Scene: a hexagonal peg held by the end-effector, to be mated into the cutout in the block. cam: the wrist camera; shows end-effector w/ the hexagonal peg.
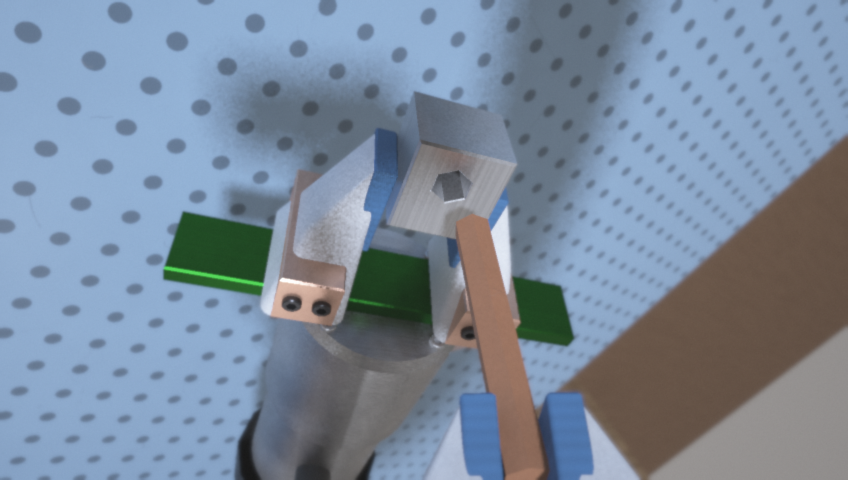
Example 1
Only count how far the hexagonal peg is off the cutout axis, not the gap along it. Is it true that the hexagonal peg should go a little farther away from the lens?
No
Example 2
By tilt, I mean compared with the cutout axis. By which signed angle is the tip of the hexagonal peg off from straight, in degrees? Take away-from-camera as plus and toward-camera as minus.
-4°
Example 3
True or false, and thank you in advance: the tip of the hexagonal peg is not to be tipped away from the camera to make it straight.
False
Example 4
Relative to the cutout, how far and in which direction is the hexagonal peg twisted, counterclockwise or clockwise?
It's twisted 20° counterclockwise.
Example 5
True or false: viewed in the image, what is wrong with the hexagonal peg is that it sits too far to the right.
True
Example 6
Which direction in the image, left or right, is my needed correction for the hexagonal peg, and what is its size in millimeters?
Left, 2.8 mm
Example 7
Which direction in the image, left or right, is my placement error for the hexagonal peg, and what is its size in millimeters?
Right, 2.8 mm
